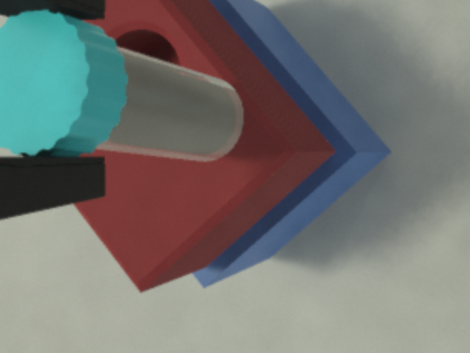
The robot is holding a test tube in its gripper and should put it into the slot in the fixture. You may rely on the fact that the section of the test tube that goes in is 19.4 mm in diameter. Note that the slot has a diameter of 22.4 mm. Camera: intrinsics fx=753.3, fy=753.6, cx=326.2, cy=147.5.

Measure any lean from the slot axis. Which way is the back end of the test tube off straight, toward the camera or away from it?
Away from the camera, by 9°.
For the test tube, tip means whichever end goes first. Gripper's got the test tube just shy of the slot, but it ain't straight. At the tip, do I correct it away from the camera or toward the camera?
Away
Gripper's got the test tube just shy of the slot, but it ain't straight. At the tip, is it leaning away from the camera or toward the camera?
Toward
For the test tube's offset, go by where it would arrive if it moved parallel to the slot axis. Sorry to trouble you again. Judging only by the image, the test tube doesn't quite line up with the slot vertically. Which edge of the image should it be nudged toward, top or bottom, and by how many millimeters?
Top, 8 mm
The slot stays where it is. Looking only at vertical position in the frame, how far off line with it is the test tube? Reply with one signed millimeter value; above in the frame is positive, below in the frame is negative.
-8 mm
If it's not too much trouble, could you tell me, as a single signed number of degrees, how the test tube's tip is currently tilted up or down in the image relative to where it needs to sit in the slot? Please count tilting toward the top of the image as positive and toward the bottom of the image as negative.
-3°
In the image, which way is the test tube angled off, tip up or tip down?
Tip down
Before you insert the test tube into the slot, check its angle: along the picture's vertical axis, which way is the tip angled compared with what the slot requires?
Down
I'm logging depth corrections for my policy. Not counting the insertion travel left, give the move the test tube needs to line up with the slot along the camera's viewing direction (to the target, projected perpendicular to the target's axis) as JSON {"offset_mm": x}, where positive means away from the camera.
{"offset_mm": 25}
